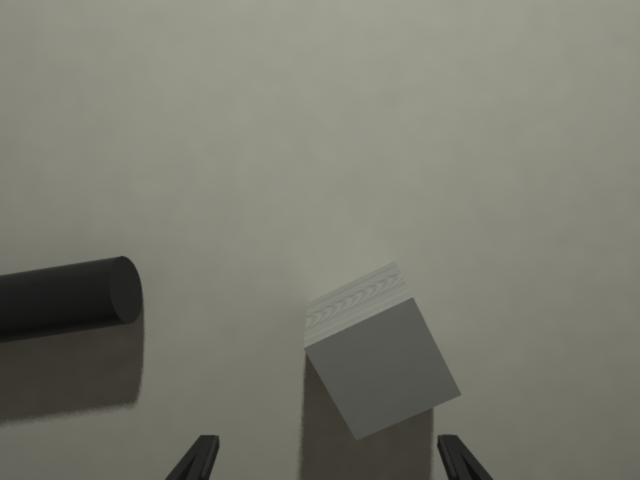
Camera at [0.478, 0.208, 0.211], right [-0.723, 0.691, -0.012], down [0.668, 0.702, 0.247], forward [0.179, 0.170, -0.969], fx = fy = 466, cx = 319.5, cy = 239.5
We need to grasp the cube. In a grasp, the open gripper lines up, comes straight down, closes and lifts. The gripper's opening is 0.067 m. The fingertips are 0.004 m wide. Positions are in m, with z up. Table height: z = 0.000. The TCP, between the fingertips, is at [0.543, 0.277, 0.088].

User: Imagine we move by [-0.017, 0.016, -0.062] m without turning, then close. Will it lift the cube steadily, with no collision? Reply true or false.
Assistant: true
